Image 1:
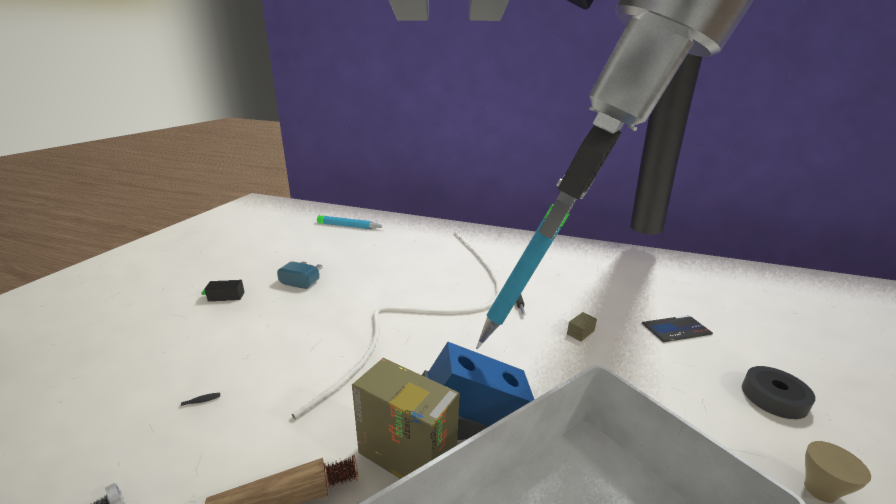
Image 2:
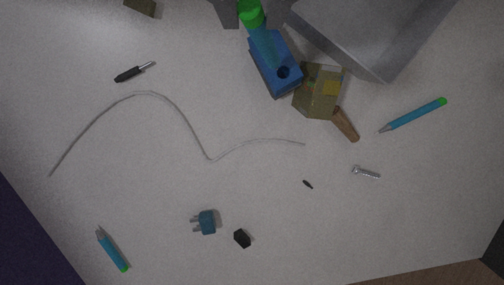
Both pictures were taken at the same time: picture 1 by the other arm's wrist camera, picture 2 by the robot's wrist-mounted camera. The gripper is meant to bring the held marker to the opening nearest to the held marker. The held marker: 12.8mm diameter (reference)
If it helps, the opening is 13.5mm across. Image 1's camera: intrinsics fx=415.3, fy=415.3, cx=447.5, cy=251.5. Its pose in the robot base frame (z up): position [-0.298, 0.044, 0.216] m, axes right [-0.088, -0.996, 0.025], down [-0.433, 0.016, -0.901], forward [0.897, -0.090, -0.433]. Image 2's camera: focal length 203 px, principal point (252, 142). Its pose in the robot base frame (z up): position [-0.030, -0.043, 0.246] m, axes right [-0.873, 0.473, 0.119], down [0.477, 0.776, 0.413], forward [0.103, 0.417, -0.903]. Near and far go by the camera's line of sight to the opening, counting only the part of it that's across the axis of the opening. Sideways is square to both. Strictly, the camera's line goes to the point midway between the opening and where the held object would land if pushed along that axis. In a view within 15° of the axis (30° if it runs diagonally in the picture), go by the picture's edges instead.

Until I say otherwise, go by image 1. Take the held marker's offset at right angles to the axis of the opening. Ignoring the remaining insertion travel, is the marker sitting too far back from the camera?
Yes.

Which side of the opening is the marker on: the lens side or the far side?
the far side

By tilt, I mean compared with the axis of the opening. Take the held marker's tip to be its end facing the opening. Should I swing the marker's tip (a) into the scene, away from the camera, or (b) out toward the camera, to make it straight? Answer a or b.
a
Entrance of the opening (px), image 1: (467, 362)
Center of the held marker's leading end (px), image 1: (476, 348)
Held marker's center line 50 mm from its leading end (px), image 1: (512, 289)
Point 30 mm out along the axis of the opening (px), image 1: (488, 330)
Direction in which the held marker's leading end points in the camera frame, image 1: [-0.47, 0.86, 0.20]
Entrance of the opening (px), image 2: (283, 72)
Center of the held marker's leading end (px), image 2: (276, 69)
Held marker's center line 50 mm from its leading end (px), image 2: (268, 51)
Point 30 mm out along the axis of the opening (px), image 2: (284, 61)
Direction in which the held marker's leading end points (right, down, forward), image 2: [0.25, -0.07, 0.97]
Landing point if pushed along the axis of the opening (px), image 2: (276, 72)
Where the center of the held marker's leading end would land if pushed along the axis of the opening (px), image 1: (470, 358)

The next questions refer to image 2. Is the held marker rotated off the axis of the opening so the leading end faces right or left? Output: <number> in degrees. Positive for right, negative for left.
8

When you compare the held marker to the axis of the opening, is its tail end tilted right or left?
Left

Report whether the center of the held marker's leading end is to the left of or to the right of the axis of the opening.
Left

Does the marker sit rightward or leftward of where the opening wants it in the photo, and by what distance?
Leftward, 6.9 mm
